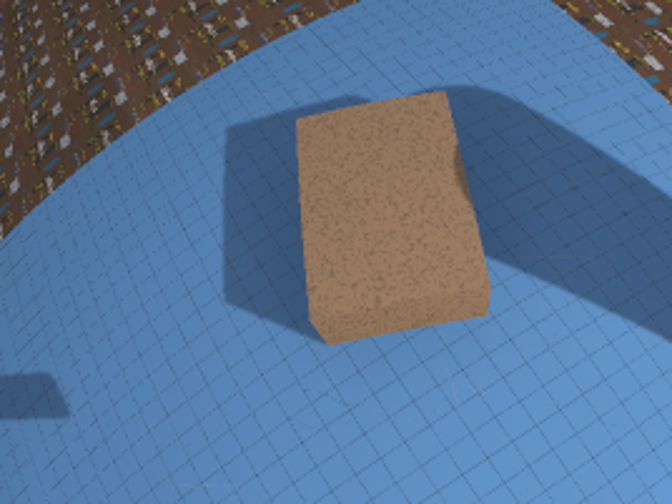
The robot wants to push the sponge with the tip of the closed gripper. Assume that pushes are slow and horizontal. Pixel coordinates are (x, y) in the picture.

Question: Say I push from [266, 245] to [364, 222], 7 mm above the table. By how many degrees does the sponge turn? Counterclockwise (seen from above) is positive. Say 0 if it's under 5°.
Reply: 0
